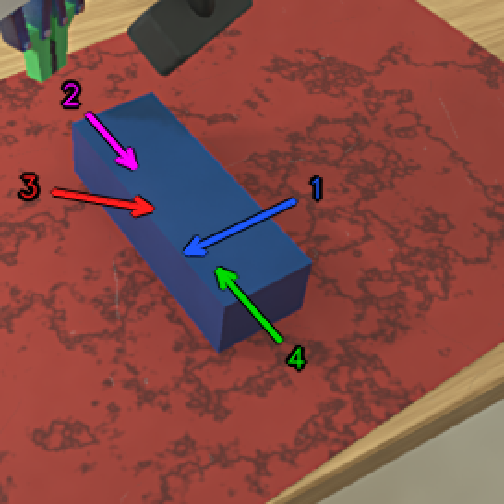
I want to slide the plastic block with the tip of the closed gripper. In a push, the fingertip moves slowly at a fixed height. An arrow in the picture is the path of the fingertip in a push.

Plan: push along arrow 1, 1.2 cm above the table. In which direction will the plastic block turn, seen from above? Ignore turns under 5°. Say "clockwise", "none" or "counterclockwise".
clockwise
